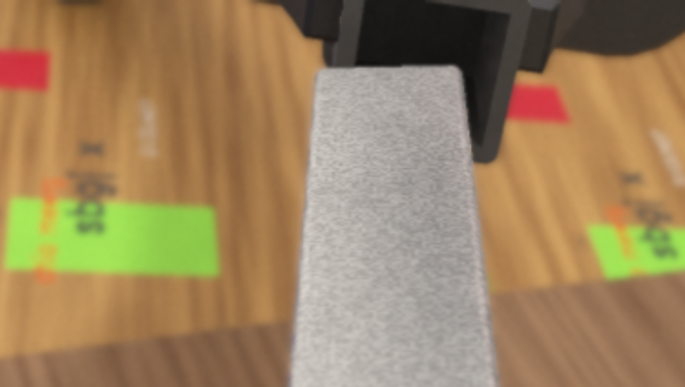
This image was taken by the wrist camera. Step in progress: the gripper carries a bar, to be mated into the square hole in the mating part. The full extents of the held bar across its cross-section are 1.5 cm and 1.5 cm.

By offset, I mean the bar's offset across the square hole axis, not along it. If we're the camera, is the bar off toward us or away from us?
away from us

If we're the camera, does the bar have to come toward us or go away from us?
toward us

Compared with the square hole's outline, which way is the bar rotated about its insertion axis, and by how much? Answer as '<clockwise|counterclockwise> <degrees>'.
counterclockwise 10

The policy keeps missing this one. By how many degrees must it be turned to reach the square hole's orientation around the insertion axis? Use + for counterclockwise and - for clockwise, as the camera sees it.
-10°

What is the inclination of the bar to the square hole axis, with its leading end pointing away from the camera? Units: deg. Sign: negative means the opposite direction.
0

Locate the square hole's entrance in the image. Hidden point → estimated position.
(425, 72)

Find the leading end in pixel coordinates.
(389, 136)

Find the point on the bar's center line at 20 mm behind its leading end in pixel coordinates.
(390, 230)

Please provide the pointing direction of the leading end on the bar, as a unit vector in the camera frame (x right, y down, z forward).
[0.00, -0.61, 0.79]

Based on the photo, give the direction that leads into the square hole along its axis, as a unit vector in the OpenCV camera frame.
[0.01, -0.61, 0.79]

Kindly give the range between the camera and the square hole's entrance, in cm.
15.9 cm

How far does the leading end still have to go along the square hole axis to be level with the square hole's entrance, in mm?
12.3 mm

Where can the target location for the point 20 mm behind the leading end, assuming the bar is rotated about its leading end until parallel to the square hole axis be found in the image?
(388, 230)

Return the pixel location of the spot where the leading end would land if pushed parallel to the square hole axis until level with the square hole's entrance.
(389, 88)
